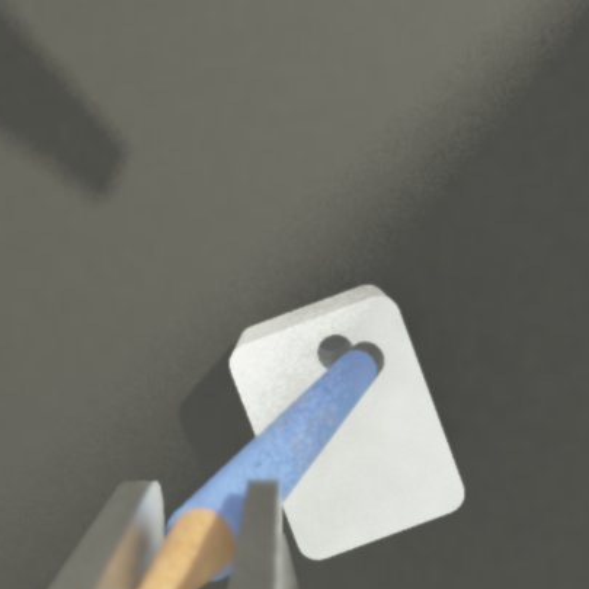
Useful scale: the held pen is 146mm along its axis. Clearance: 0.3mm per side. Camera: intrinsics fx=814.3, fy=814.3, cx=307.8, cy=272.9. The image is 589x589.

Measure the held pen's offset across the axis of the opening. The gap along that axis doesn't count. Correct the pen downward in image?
Yes

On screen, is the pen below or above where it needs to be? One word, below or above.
above

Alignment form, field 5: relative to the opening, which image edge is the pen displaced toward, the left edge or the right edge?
Right edge

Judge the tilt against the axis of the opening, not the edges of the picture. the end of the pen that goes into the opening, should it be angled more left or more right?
left
